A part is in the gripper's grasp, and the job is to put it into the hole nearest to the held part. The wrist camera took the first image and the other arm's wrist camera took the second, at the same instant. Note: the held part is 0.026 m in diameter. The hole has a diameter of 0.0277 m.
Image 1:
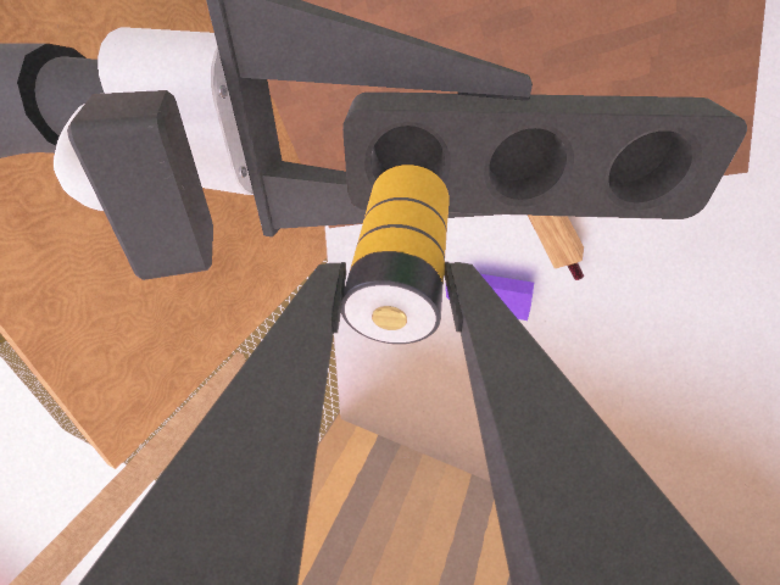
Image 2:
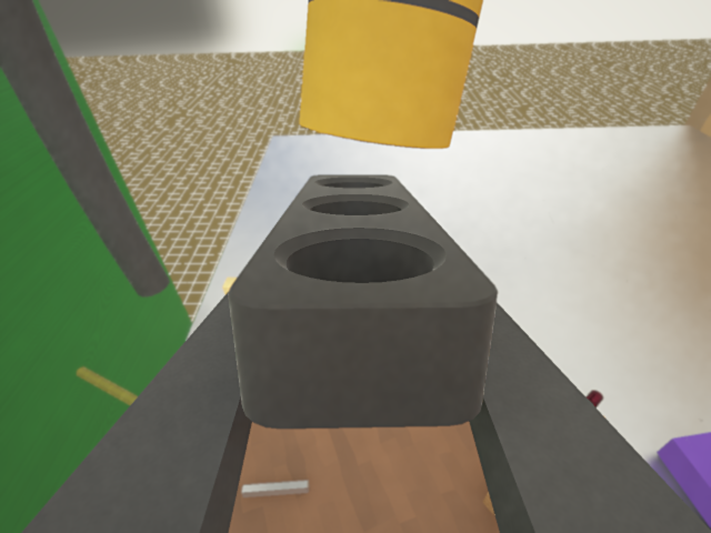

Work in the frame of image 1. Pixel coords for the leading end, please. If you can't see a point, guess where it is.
[410, 198]

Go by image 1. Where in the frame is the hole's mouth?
[407, 165]

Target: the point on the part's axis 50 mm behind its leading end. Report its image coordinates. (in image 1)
[389, 316]

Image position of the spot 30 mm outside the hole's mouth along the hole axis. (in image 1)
[404, 206]

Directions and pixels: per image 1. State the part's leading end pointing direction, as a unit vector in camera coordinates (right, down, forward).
[0.13, -0.74, 0.66]

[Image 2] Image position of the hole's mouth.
[360, 249]

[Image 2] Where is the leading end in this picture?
[374, 135]

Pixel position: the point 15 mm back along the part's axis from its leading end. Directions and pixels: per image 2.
[389, 36]

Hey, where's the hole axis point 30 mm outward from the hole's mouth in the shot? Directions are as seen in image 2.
[361, 71]

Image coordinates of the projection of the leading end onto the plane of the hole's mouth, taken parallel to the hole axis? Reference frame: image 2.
[372, 247]

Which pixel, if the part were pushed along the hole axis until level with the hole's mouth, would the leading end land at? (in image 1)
[411, 172]

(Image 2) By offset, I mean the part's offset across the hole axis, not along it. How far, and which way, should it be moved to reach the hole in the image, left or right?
2.4 mm left

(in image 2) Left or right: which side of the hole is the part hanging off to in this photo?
right

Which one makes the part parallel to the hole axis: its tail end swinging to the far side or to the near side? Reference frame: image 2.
far side

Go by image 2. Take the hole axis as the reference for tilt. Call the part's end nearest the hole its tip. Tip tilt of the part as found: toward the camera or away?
As found, the tip is tilted 4° away from the camera.

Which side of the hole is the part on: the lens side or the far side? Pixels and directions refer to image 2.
the far side

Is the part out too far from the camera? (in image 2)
Yes
